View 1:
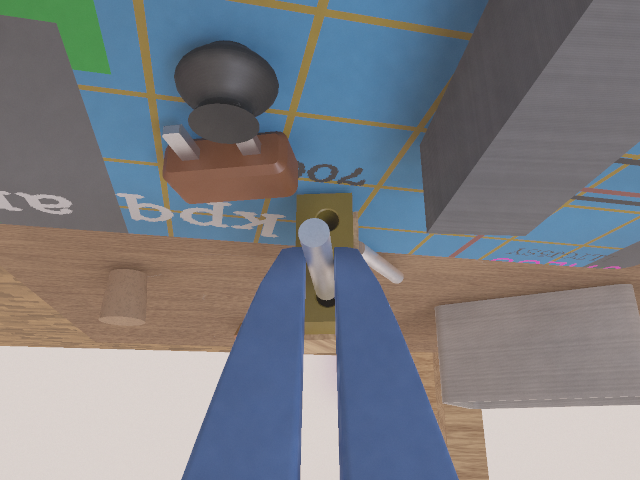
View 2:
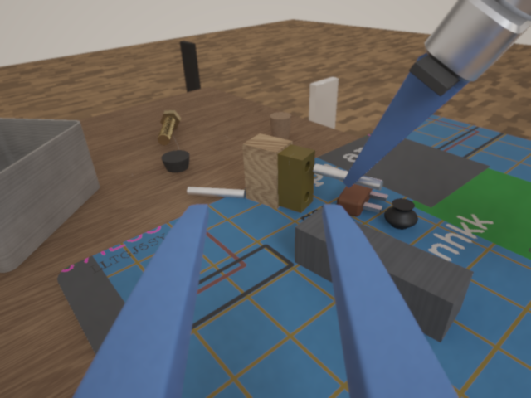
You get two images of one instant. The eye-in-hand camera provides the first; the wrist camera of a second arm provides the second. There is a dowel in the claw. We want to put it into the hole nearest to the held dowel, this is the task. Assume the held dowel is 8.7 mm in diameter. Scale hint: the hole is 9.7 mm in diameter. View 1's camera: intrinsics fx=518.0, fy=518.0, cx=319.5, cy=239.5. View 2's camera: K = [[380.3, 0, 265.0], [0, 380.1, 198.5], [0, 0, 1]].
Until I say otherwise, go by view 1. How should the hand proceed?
It's lined up and straight, so guide it straight in.
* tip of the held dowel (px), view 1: (326, 289)
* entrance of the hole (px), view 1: (327, 294)
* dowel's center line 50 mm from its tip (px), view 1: (316, 244)
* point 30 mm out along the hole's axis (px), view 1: (322, 271)
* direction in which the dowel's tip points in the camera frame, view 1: [0.07, 0.35, 0.93]
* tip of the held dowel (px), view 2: (315, 168)
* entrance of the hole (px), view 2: (307, 166)
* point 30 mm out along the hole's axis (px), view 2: (338, 174)
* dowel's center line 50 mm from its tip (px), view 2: (369, 182)
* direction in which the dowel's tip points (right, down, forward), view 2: [-0.83, -0.27, 0.49]
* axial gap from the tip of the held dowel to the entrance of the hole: 7.8 mm
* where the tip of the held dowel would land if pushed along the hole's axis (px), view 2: (307, 166)
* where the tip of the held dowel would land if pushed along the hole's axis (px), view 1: (327, 294)
